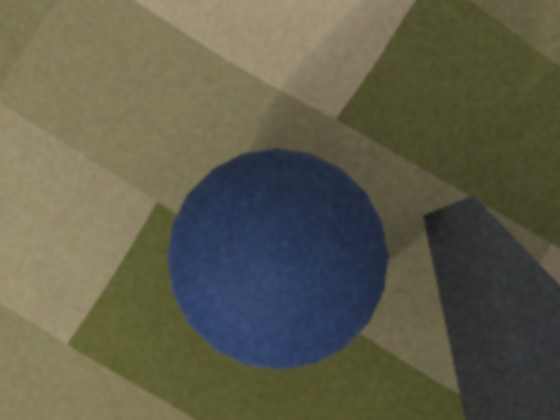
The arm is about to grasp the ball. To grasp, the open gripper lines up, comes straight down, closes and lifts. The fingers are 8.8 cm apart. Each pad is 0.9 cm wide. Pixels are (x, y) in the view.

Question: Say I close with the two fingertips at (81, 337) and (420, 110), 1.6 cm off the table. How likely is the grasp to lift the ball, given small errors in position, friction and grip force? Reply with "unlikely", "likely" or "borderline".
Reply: likely
